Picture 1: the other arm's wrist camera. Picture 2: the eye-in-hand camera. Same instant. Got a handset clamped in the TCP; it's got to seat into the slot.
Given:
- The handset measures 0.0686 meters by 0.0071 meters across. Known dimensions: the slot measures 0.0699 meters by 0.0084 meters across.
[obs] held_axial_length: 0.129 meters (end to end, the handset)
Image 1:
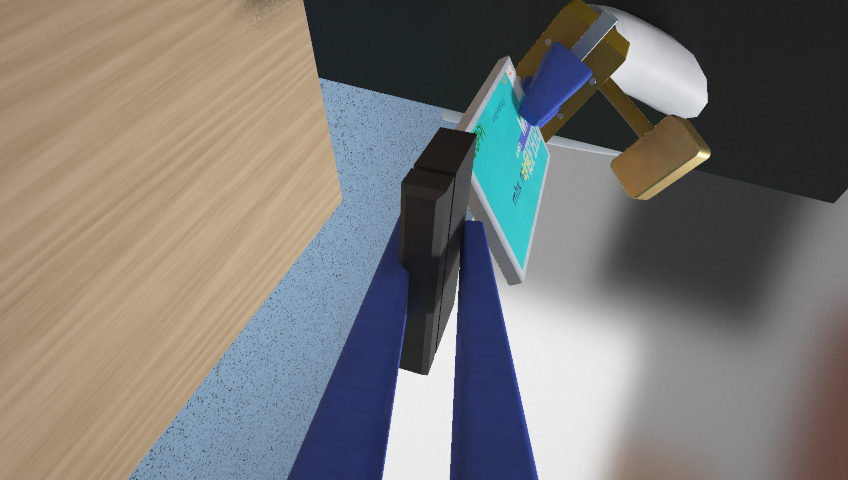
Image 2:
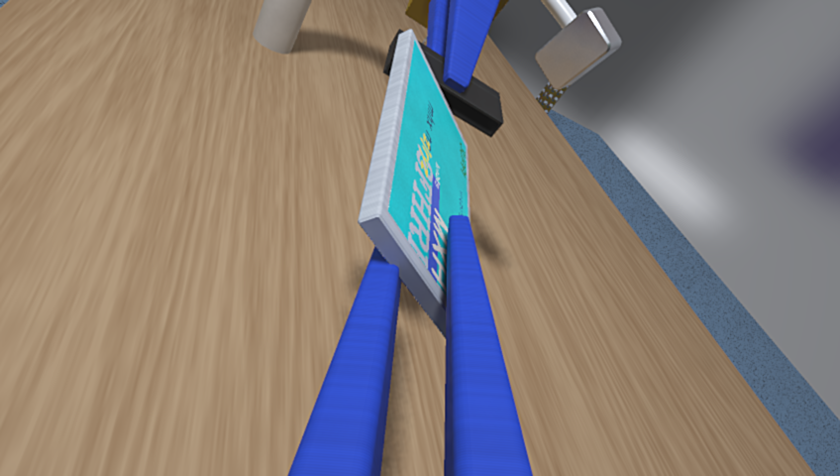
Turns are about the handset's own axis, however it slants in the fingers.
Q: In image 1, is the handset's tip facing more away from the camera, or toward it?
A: toward
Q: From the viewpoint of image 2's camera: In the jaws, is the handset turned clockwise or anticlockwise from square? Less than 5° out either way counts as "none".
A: anticlockwise
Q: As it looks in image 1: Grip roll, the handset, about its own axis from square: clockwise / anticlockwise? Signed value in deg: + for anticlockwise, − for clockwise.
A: -28
